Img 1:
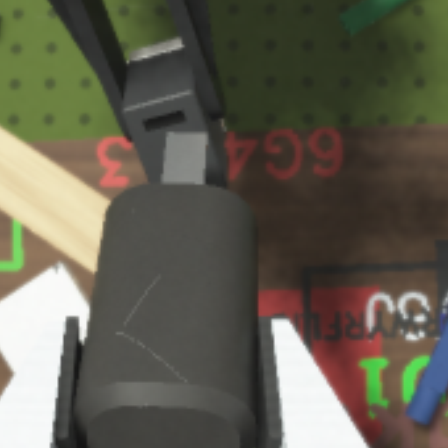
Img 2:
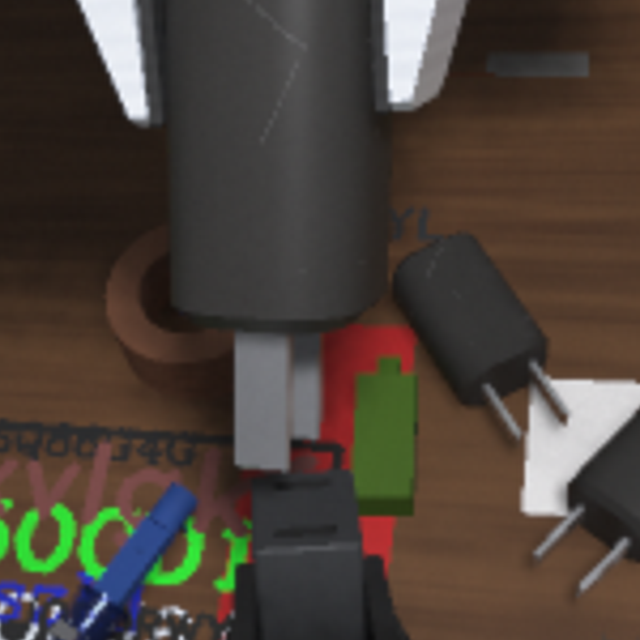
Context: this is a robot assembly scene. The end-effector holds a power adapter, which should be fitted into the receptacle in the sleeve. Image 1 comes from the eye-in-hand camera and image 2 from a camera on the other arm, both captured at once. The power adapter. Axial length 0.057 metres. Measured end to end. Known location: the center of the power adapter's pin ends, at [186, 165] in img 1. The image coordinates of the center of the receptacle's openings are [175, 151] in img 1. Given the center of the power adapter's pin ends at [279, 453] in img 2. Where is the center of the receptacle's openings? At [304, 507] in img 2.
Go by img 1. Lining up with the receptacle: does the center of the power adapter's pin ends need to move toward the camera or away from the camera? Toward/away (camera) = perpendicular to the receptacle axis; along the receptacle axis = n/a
away

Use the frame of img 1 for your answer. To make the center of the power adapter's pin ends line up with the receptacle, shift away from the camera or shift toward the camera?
away

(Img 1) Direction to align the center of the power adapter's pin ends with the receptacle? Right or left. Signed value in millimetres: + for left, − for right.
2

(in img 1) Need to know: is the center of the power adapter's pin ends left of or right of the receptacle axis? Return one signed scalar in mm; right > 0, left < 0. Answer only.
2

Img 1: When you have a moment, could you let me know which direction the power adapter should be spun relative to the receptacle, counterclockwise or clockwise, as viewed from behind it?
Counterclockwise

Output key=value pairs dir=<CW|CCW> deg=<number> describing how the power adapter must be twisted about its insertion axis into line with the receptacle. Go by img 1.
dir=CCW deg=18.0

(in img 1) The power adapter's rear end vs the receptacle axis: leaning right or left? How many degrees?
2.3° left

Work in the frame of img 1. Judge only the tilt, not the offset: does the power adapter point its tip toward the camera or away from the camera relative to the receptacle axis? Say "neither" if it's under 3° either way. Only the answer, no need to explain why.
toward

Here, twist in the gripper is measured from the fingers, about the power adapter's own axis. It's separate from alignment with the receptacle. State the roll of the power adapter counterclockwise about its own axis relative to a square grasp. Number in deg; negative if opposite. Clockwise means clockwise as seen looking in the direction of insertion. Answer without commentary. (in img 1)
0.1

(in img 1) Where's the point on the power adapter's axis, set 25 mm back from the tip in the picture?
[178, 275]

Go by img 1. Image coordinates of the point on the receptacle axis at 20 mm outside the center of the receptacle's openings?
[173, 218]

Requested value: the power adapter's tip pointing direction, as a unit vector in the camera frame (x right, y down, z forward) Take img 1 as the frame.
[0.06, -0.67, 0.74]

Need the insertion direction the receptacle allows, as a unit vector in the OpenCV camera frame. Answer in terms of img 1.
[0.02, -0.56, 0.83]

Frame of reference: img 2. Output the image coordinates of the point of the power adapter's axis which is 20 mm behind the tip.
[280, 287]

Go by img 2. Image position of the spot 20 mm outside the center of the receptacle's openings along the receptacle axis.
[293, 355]

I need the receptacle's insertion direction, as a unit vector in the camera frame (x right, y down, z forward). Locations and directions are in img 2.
[0.11, 0.90, 0.42]

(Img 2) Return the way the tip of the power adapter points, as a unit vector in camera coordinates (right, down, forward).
[0.02, 0.95, 0.32]

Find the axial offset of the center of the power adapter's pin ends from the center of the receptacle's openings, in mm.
8

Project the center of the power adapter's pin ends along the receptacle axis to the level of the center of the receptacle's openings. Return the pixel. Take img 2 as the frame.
[284, 515]

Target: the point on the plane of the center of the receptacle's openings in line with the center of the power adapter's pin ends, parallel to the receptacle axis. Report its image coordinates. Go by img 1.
[187, 140]

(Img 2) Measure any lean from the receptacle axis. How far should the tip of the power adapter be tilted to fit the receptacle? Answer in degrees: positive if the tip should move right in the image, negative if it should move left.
+4.7°

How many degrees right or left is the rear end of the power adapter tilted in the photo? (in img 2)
4.7° right.
